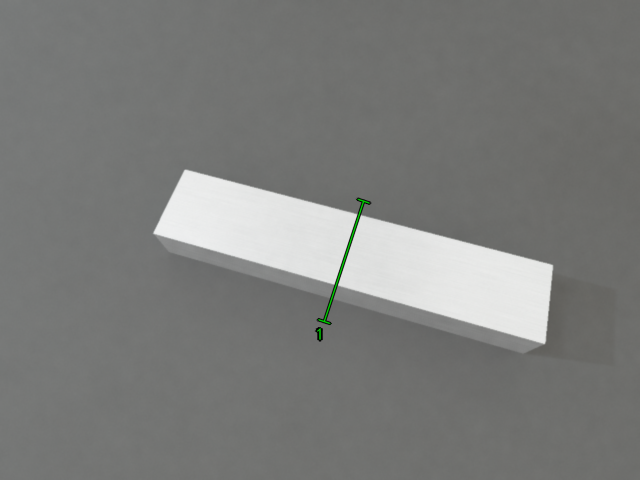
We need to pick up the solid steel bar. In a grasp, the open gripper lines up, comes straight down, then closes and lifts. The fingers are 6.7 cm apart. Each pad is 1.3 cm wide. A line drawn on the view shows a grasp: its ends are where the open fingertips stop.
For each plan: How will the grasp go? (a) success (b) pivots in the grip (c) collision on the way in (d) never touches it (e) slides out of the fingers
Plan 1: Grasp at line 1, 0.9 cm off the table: a
